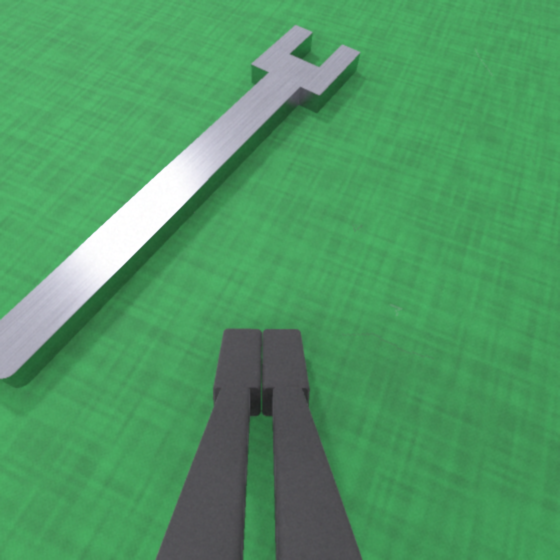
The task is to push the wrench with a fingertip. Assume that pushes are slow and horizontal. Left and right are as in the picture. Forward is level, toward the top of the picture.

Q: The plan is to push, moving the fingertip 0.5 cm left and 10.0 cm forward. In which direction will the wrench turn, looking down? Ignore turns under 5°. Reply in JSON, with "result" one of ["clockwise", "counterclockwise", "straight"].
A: {"result": "counterclockwise"}

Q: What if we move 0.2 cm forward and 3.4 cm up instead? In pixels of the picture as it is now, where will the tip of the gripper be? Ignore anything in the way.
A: (263, 277)

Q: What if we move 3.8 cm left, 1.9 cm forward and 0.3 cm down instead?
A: (141, 285)
